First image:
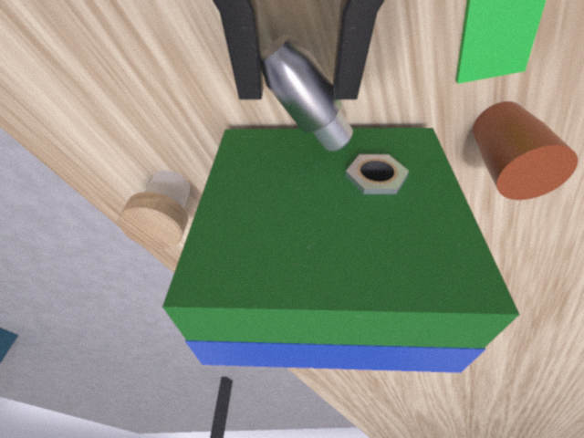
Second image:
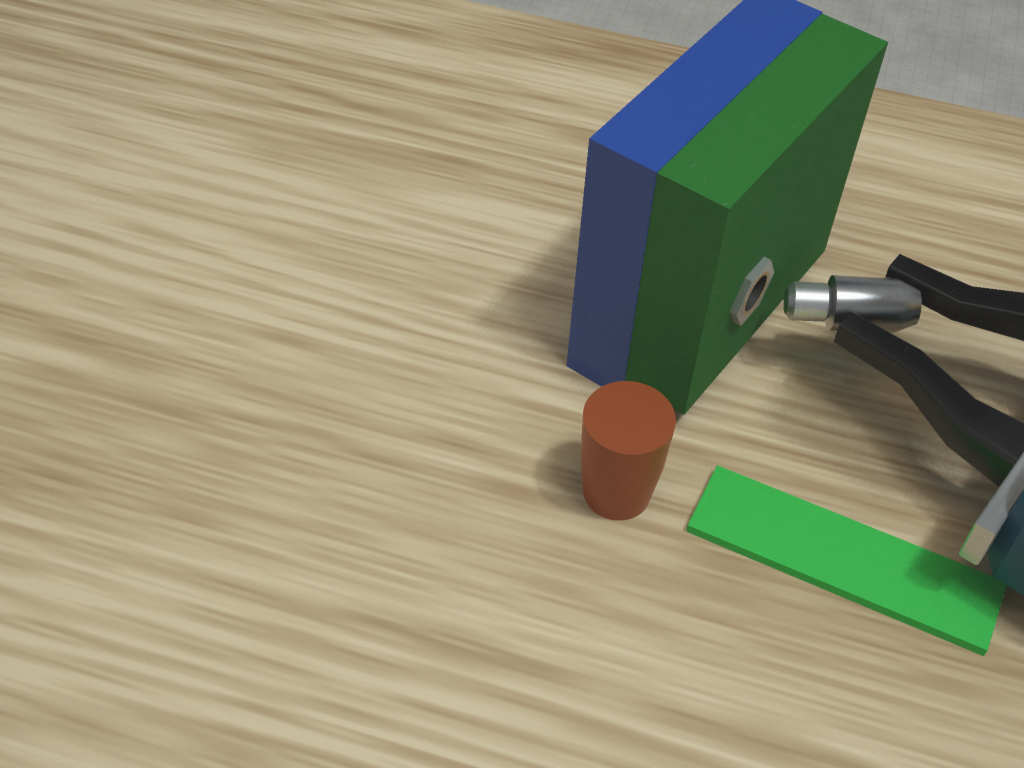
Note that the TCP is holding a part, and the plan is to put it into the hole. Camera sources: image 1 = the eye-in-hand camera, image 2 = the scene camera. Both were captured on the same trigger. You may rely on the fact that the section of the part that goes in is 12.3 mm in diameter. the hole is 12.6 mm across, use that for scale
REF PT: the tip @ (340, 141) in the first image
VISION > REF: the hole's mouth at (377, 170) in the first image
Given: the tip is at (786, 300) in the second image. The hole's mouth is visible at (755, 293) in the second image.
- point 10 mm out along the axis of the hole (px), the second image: (784, 308)
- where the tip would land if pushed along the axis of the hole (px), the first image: (339, 153)
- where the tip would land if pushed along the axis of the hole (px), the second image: (770, 292)
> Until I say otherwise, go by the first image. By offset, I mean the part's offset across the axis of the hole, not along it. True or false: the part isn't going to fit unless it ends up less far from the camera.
True
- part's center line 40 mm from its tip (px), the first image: (275, 50)
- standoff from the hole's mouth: 5.5 mm
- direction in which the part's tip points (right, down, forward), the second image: [-1.00, -0.05, 0.02]
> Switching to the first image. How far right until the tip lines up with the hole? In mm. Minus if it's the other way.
14.9
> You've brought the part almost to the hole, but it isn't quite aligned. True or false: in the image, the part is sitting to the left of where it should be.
True
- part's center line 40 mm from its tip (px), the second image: (913, 306)
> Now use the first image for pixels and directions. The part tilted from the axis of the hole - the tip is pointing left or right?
right
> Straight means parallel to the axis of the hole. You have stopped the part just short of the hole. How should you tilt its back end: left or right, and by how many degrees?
Right, 33°
